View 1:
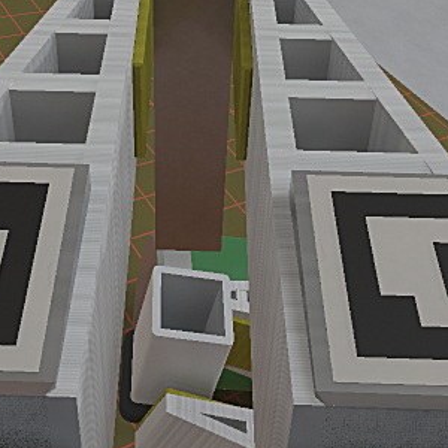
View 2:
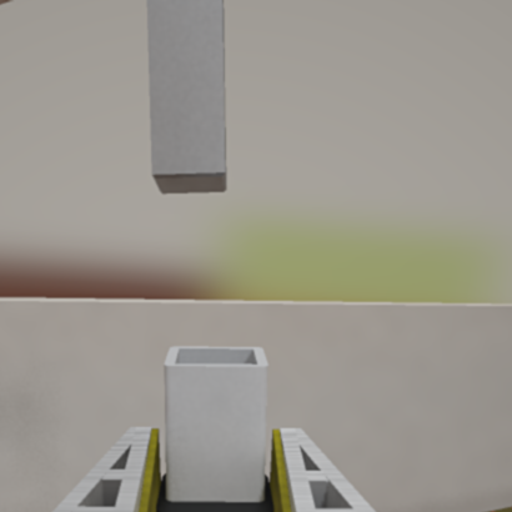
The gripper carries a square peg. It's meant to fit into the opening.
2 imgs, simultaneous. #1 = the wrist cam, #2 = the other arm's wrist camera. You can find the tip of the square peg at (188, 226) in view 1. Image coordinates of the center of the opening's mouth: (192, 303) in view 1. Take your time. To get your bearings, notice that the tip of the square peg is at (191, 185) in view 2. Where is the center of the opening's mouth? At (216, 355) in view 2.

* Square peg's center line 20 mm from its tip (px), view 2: (187, 30)
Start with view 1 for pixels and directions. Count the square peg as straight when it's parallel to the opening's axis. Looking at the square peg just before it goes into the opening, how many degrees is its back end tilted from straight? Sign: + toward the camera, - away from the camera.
+5°
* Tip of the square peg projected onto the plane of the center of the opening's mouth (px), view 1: (159, 318)
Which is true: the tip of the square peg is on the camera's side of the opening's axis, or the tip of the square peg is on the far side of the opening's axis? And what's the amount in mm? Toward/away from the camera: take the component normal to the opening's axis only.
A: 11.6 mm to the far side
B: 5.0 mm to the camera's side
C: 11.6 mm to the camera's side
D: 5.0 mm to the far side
B
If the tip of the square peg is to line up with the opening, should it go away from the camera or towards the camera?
Away
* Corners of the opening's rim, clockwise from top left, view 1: (161, 272), (222, 280), (225, 336), (160, 328)
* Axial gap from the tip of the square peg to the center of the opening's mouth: 22.5 mm
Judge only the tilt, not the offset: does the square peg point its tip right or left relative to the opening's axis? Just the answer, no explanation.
Right
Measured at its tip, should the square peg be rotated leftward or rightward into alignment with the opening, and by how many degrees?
Leftward, 11°
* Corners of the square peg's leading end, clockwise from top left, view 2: (155, 178), (222, 176), (223, 192), (162, 193)
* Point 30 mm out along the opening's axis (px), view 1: (235, 178)
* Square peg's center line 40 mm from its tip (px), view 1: (193, 12)
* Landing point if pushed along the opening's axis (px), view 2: (191, 348)
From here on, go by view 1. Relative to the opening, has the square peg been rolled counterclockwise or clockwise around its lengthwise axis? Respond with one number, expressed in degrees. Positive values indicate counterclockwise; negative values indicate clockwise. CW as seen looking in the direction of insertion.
-2
